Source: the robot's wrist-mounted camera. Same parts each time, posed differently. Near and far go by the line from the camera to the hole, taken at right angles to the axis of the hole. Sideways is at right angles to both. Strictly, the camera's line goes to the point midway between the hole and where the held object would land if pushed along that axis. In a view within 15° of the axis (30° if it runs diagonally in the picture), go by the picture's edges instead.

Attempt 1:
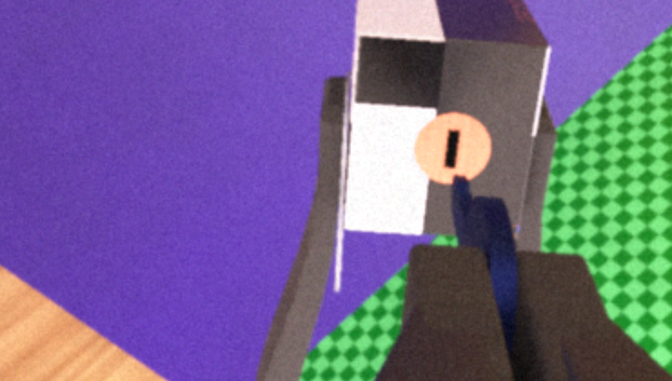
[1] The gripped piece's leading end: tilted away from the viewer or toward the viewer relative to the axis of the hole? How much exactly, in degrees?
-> 0°

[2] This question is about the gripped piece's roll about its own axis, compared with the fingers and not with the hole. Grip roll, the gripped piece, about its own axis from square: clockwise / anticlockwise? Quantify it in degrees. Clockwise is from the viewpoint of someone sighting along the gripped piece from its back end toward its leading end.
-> 0°

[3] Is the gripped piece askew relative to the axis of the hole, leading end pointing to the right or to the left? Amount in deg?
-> 0°

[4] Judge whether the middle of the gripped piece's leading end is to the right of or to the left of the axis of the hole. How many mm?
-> 0.0 mm

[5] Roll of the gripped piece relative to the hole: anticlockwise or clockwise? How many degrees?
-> 0°
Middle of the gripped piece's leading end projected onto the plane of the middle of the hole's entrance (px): (452, 149)

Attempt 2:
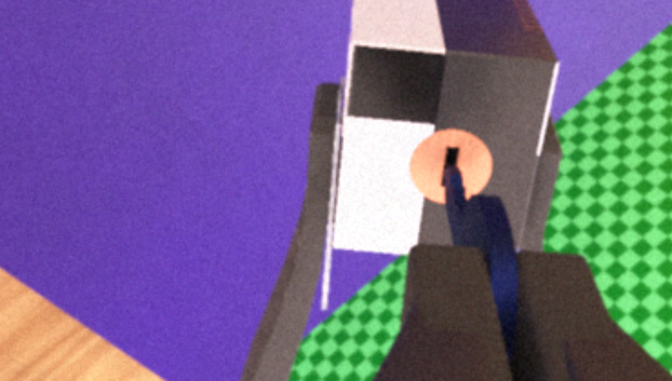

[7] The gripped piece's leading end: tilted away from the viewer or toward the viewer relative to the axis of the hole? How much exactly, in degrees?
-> Toward, 1°

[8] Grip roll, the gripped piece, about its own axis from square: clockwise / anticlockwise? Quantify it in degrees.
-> 0°

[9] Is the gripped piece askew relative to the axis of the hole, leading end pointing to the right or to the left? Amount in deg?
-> Left, 2°

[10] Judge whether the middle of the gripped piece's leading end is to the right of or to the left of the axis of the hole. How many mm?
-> 0.0 mm

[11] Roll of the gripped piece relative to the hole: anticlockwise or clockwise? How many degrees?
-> Anticlockwise, 1°
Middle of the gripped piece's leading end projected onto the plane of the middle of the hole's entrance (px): (450, 167)

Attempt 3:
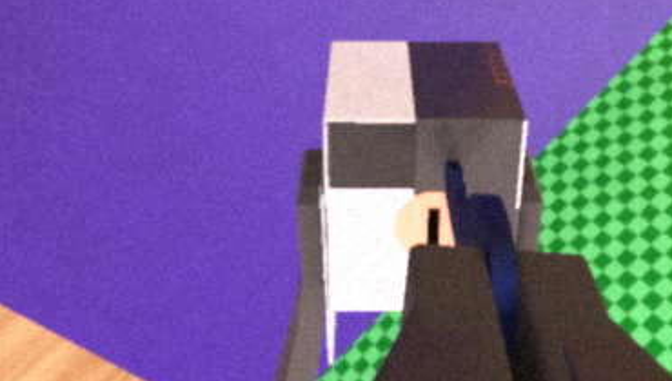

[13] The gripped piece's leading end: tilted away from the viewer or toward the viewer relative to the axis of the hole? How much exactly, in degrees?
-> Toward, 2°

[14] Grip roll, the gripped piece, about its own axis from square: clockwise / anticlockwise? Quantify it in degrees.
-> 0°

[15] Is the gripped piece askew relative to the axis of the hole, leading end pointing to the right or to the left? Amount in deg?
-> Left, 1°

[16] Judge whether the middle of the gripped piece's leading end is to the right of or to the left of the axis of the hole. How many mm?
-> Right, 4.2 mm

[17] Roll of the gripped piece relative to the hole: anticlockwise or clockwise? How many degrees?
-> Clockwise, 4°
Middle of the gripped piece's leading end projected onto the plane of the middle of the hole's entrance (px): (450, 163)

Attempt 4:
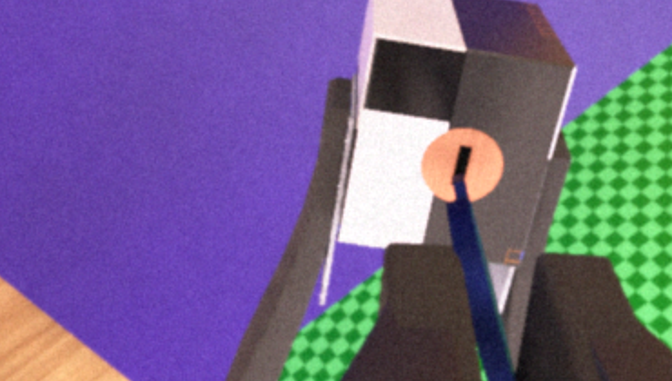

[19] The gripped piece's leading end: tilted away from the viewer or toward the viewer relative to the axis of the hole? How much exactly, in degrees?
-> 0°

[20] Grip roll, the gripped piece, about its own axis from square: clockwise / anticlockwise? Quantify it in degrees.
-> Anticlockwise, 20°

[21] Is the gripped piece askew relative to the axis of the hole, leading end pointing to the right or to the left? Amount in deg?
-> 0°

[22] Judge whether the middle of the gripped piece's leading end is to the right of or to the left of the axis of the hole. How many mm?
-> Left, 0.9 mm

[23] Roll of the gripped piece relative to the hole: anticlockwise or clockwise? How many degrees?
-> Anticlockwise, 26°
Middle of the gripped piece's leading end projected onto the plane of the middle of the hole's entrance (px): (457, 173)

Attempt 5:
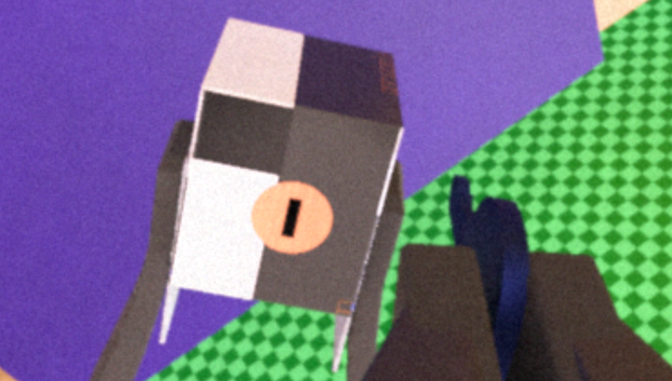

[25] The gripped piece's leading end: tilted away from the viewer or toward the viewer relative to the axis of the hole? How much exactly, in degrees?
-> 0°

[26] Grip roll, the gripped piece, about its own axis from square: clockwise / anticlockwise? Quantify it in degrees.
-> Clockwise, 8°

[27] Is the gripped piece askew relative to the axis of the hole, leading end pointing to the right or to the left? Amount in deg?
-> Right, 1°

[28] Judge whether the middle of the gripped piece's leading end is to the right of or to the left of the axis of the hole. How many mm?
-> Right, 26.6 mm

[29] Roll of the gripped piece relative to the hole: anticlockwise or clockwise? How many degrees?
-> Anticlockwise, 1°
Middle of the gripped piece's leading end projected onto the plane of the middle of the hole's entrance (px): (457, 179)

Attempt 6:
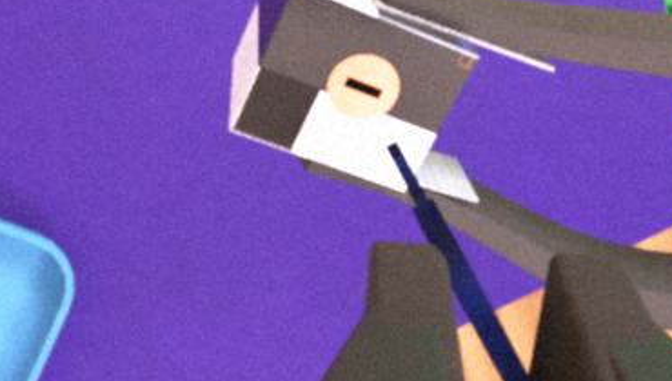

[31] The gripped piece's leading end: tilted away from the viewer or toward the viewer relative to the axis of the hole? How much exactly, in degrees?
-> Toward, 8°

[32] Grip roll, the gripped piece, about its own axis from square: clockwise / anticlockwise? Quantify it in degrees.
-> Anticlockwise, 28°

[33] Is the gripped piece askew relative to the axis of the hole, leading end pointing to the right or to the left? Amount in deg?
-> Left, 8°

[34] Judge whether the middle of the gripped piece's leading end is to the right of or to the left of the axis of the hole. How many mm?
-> Right, 2.3 mm

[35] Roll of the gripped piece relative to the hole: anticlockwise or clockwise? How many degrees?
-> Clockwise, 40°
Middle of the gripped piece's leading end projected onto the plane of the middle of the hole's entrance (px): (372, 70)

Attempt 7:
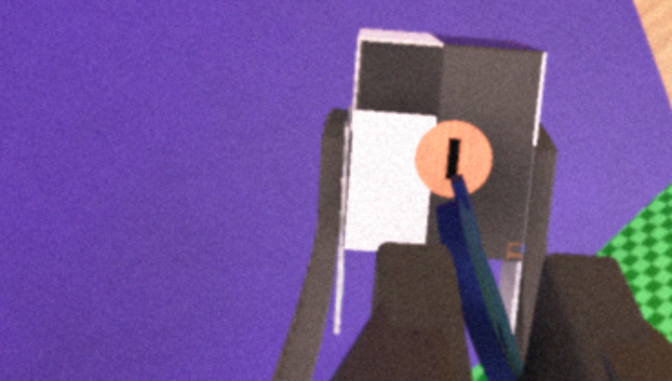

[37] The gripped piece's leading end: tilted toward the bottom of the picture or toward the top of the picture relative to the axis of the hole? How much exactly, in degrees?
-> Up, 15°

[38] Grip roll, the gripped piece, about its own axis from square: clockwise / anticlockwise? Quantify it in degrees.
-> Anticlockwise, 26°

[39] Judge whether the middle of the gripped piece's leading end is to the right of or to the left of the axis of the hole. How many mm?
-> Left, 0.1 mm

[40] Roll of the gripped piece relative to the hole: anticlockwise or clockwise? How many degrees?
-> Anticlockwise, 26°
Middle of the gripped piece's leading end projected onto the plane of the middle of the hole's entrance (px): (452, 167)

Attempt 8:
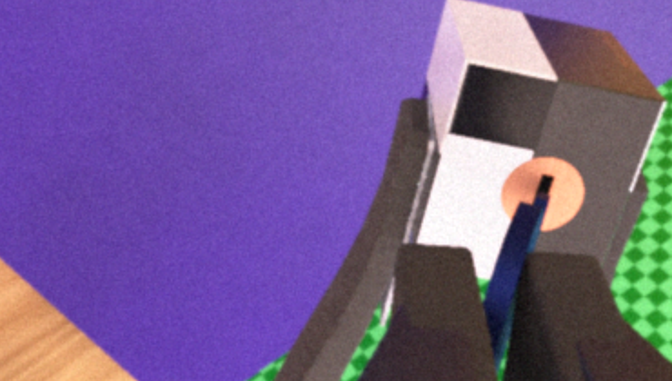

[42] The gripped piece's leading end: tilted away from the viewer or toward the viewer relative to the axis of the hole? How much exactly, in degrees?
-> Away, 11°

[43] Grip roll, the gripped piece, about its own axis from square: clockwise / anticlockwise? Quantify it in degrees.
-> Clockwise, 5°

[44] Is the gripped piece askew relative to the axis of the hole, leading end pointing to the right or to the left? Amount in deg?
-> Right, 16°

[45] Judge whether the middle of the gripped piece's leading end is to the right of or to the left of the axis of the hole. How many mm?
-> 0.0 mm

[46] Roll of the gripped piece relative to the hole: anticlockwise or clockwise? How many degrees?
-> Anticlockwise, 3°
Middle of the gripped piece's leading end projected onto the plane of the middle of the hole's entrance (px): (541, 194)
